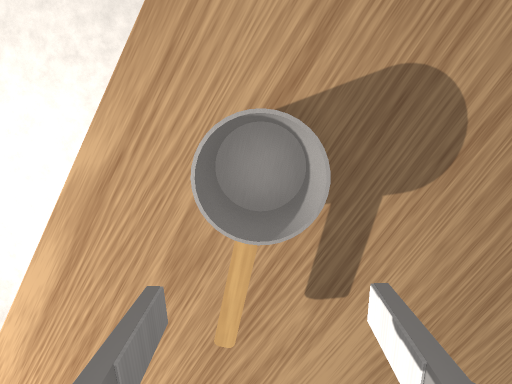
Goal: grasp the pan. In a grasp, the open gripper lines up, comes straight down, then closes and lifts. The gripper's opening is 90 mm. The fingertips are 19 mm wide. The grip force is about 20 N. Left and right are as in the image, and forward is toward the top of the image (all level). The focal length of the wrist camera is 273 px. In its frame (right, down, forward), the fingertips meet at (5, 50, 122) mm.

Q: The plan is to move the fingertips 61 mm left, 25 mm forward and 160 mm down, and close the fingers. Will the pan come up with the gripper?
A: Yes
